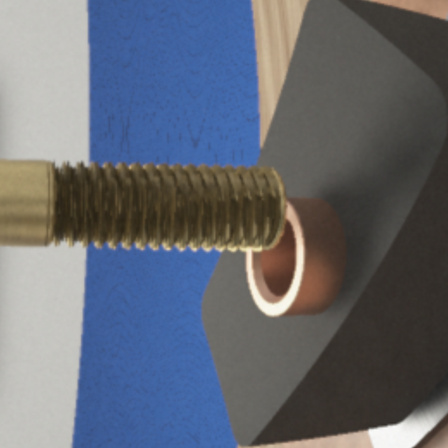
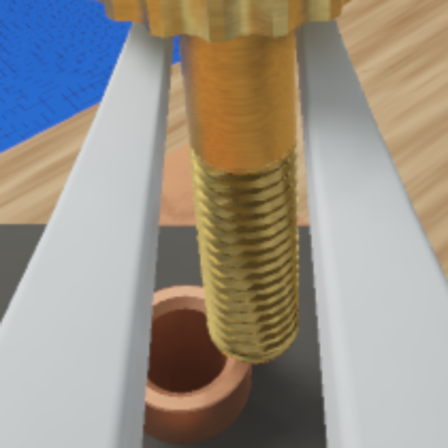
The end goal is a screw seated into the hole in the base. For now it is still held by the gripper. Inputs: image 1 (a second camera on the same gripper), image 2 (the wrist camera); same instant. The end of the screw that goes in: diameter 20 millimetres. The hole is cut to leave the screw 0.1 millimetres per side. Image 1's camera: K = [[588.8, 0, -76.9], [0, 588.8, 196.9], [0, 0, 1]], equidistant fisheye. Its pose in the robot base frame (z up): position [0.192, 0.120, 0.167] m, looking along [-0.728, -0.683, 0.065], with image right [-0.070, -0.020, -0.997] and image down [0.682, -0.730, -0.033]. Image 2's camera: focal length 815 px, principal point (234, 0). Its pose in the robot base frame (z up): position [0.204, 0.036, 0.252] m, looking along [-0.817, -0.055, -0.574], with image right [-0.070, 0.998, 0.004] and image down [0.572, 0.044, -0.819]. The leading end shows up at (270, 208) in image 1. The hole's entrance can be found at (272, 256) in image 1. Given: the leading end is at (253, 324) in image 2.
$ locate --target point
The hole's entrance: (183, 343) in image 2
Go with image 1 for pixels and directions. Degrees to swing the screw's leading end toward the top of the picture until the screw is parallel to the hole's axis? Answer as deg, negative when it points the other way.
0

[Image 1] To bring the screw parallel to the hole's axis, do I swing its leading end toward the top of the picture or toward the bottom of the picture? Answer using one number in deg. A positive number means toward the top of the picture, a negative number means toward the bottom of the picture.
0

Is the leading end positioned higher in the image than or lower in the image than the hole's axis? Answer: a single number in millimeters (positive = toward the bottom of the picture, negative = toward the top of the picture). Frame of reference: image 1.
-11.6

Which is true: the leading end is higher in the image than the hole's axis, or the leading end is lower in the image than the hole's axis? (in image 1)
Higher

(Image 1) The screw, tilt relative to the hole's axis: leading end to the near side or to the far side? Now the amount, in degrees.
Near side, 4 degrees

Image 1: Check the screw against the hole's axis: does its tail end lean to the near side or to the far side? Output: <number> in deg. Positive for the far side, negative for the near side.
4

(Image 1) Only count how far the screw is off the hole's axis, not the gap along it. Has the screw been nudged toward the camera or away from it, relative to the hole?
Toward it

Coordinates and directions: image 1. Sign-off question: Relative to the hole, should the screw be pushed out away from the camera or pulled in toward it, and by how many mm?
Out away from the camera, 10.1 mm

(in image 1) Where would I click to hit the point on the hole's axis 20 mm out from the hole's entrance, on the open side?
(204, 256)

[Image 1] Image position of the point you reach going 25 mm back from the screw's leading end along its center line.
(172, 206)

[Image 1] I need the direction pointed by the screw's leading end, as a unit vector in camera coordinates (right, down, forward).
[0.99, 0.02, -0.14]

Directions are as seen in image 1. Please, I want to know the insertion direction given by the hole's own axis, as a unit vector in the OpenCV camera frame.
[1.00, 0.03, -0.06]

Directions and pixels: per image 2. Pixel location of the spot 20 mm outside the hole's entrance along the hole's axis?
(180, 287)

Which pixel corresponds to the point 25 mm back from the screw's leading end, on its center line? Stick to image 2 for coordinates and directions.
(248, 244)

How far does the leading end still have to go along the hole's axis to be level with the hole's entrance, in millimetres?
7.0 mm

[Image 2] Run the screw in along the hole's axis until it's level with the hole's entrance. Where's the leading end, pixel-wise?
(252, 343)

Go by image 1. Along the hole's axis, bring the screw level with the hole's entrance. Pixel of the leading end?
(294, 209)
